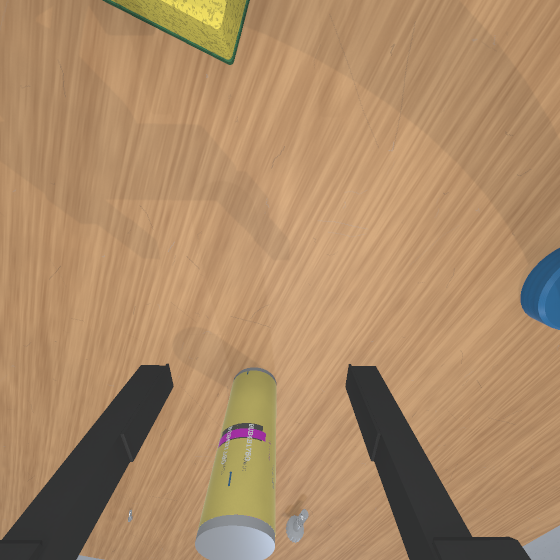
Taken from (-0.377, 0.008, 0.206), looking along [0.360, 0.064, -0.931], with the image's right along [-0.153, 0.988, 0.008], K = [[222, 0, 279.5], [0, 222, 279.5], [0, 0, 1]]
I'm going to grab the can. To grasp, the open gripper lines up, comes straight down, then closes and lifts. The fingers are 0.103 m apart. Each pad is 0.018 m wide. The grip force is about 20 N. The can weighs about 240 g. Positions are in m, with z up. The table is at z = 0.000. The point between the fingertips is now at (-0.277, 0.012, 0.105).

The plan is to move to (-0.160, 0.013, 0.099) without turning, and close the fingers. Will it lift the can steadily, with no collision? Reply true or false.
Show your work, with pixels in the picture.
Open fingertips: (179, 480) and (307, 480)
Their height above the table: 0.099 m
Way in: clear.
The fingers overlap it by 0.035 m from their tips.
Width at the pads: 0.052 m
Once gripped, the pads press on it head-on.
Weight: about 240 g
Center of mass: (247, 441), 0.003 m horizontally from the middle of where it's gripped
The pads can hold that.
Answer: true

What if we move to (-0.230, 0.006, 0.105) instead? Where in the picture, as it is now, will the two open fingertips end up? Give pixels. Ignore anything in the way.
(164, 427) and (319, 427)

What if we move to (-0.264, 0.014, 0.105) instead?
(174, 390) and (344, 391)

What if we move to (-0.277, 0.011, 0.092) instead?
(178, 359) and (339, 359)

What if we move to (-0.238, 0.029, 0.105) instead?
(198, 423) and (355, 423)
